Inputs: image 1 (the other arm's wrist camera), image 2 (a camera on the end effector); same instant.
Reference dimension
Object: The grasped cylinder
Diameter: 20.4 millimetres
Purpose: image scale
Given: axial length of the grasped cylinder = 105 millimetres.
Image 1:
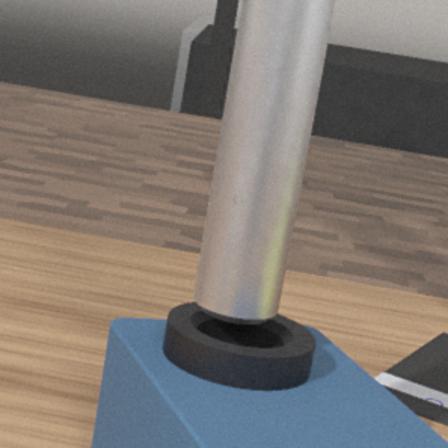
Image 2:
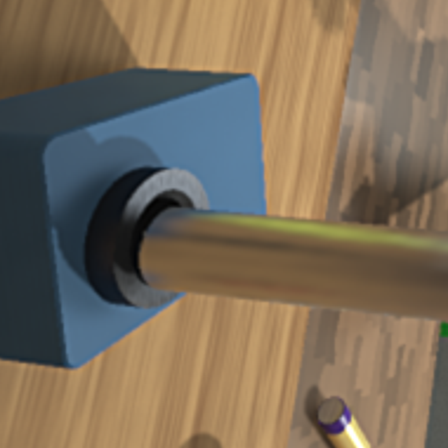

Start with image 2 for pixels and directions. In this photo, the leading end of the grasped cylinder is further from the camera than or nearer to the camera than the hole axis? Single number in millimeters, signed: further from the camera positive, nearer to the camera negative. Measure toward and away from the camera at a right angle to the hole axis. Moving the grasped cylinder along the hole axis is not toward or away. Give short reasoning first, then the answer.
Image 2: tip at (163, 247), hole at (166, 237)
Image 1: tip at (233, 311), hole at (241, 327)
Let g be the gap along the axis, d the offset away from image 2's camera, and s the offset downward in image 2
s ≈ 2.5 mm
In image 2 it looks -0.1 mm out along the axis: 0.8 g + 0.6 d = -0.1
In image 1 it looks 3.4 mm out along the axis: 0.95 g - 0.33 d + 0.01 s = 3.4
Solving: g = 2.4 mm, d = -3.4 mm
=> -3.4
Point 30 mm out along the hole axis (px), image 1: (263, 204)
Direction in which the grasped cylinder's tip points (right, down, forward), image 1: [-0.14, 0.97, 0.21]
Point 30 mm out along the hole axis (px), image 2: (272, 247)
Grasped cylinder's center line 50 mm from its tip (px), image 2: (348, 266)
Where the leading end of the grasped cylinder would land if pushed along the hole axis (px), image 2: (154, 246)
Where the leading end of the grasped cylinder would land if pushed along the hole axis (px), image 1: (232, 321)
